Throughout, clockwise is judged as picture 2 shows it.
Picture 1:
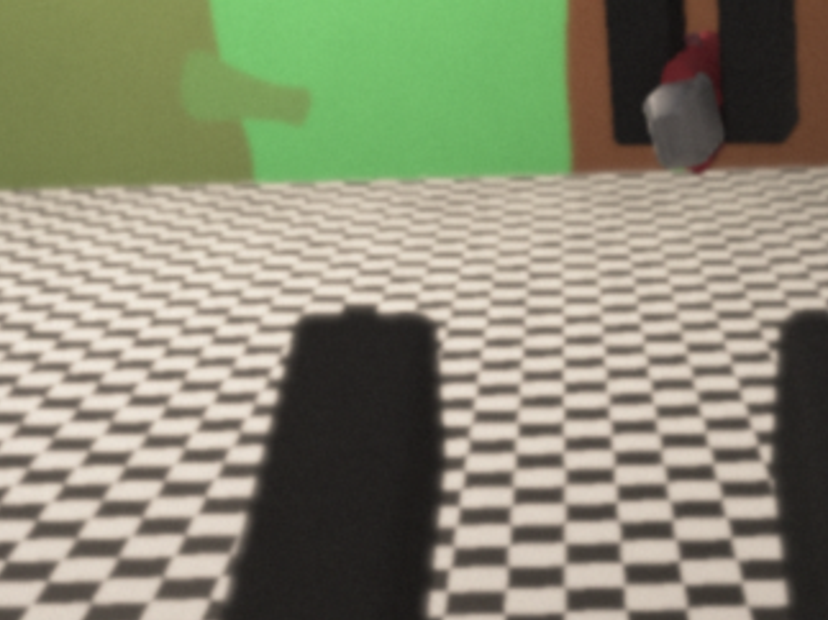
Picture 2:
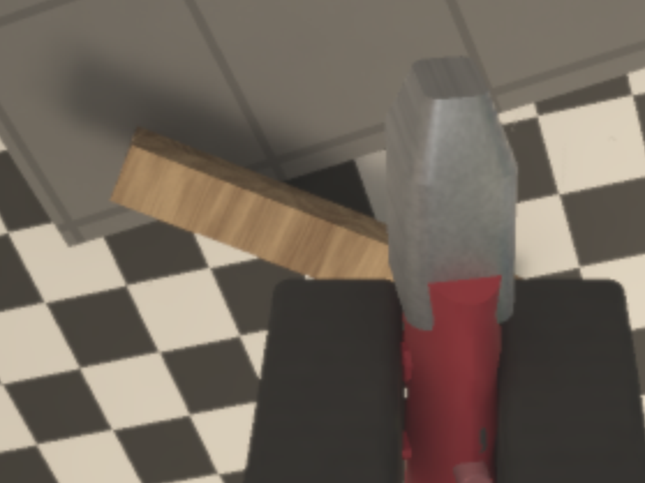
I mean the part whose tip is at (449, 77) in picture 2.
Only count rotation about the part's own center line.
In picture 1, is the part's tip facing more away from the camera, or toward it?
toward
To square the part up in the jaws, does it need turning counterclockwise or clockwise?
clockwise
